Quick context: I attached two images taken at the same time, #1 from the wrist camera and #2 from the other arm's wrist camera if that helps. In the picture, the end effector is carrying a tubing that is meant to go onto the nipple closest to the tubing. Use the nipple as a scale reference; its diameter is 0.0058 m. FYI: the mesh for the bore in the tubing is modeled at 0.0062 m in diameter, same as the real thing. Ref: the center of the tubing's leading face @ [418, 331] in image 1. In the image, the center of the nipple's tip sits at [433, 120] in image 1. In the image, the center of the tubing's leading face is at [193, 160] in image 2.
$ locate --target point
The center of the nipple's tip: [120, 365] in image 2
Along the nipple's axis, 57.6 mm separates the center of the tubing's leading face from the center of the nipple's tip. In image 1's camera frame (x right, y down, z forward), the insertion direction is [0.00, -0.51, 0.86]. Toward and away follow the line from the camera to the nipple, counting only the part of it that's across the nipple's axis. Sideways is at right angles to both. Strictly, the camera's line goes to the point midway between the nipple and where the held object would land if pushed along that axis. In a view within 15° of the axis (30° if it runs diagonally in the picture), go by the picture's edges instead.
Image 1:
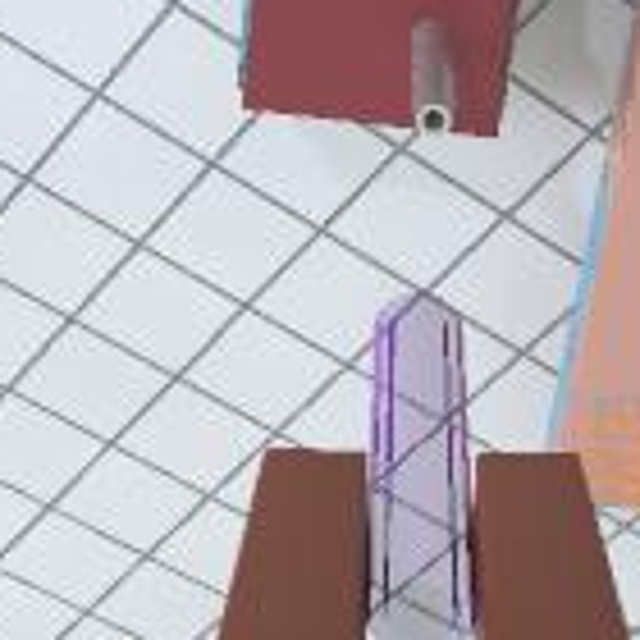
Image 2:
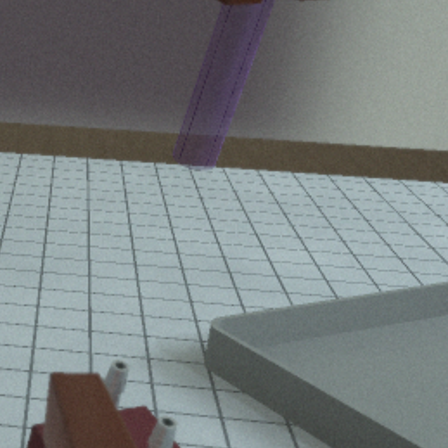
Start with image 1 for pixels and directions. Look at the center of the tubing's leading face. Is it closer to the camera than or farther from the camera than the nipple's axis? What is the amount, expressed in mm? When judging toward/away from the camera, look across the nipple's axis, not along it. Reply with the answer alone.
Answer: closer, 0.6 mm
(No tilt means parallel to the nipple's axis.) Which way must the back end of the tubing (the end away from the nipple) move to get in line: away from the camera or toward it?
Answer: Away from the camera
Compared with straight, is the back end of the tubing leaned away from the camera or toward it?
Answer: Toward the camera
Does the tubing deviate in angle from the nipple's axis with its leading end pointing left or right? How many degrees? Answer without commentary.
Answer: 0°
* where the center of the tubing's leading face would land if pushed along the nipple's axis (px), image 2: [127, 365]
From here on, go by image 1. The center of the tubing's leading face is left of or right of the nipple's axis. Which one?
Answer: left
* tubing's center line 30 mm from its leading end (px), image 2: [238, 29]
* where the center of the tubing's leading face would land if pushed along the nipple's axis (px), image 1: [418, 116]
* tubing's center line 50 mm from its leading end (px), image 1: [421, 597]
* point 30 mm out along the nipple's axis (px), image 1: [435, 222]
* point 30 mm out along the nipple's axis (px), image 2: [151, 266]
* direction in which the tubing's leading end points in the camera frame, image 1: [-0.01, -0.47, 0.88]
